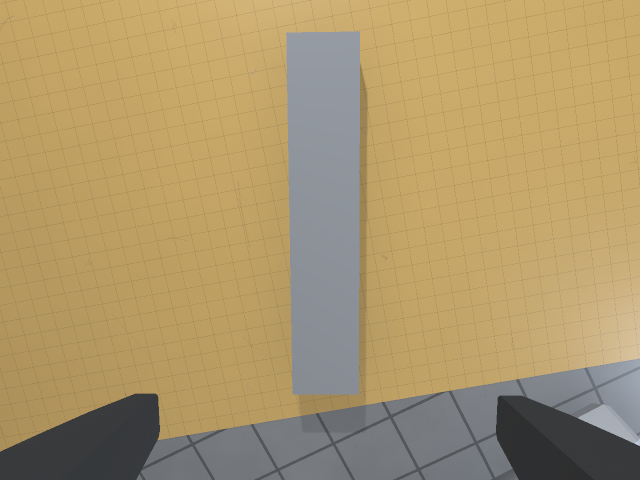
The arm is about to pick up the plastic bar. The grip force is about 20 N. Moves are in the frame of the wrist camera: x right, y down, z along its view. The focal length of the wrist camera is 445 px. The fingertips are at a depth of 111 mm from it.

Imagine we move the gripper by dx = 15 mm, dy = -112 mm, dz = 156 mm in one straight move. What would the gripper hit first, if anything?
Nothing
